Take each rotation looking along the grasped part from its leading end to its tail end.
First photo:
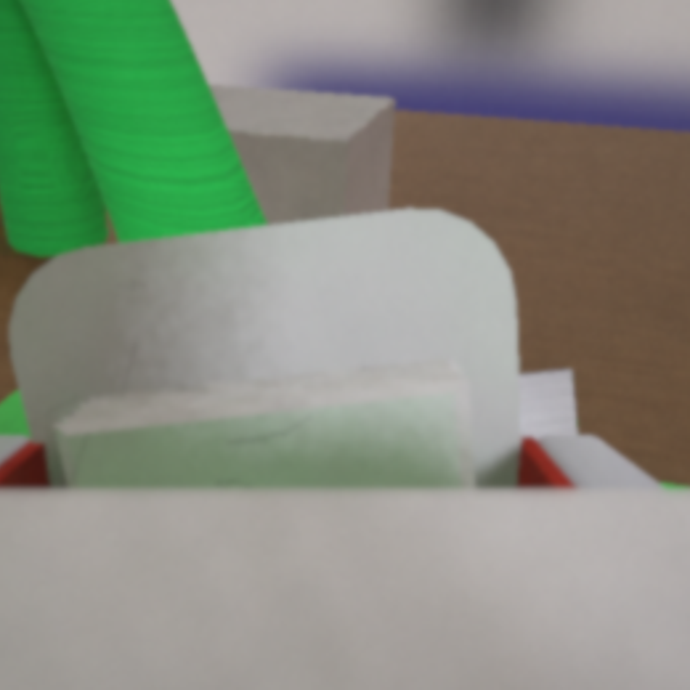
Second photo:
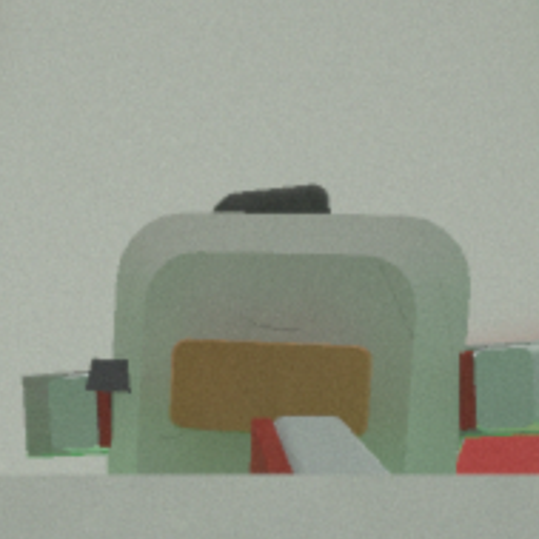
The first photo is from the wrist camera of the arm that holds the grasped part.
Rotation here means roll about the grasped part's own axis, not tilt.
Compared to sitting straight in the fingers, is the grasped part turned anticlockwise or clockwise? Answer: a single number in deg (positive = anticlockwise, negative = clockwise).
-6
